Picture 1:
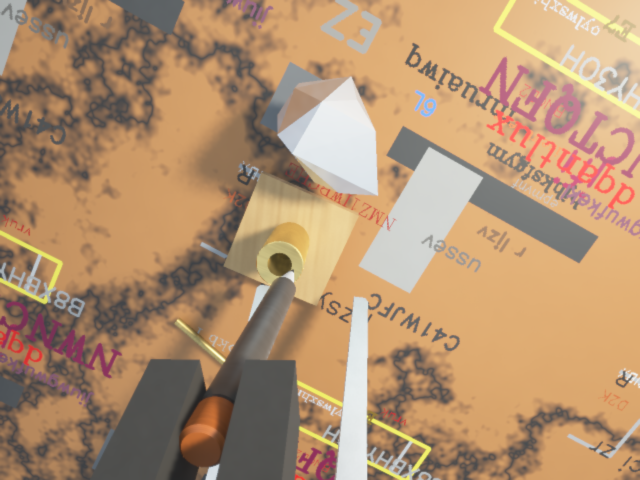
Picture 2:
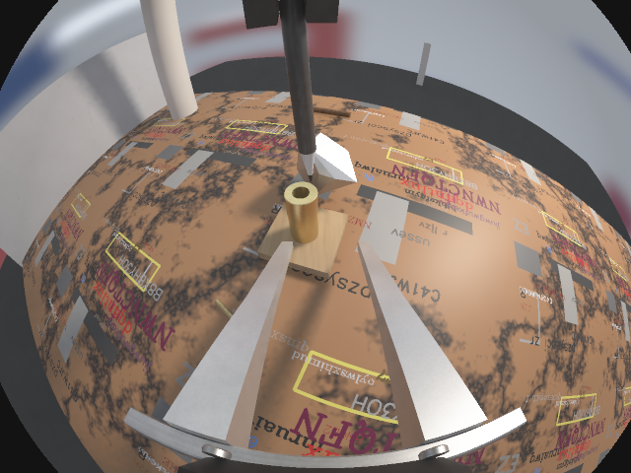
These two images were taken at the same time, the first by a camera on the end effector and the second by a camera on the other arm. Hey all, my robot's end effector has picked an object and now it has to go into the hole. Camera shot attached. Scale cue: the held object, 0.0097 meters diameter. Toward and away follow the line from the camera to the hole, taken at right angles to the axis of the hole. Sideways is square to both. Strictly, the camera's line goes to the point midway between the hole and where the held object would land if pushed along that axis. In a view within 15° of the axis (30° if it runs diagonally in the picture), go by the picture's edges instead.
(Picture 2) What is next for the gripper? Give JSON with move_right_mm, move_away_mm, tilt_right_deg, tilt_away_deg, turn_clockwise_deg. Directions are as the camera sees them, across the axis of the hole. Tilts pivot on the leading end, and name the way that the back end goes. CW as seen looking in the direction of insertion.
{"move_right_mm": -6.7, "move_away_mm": -0.2, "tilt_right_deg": 3, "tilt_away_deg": 0, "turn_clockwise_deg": 0}
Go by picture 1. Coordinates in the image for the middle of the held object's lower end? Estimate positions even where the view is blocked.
(292,270)
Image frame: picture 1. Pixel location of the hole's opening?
(279,264)
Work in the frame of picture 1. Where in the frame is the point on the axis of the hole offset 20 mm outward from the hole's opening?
(273,279)
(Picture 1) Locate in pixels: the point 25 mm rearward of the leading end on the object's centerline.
(282,291)
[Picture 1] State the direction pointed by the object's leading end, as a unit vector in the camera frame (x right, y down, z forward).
[0.10, -0.24, 0.96]
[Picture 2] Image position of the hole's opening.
(300,192)
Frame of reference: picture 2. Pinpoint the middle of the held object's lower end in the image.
(311,181)
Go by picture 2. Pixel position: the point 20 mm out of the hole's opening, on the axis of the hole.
(298,166)
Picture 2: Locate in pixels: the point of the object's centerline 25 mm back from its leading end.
(306,145)
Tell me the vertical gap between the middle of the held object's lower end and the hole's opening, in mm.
9
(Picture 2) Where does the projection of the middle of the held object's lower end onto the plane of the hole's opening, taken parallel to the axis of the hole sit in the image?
(311,191)
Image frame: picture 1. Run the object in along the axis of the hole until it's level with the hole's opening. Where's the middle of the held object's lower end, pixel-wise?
(294,264)
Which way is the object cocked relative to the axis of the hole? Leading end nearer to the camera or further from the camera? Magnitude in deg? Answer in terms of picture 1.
1 degree nearer
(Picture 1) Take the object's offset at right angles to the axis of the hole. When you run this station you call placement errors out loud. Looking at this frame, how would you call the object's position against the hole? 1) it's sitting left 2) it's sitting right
2
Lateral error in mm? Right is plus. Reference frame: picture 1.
6 mm
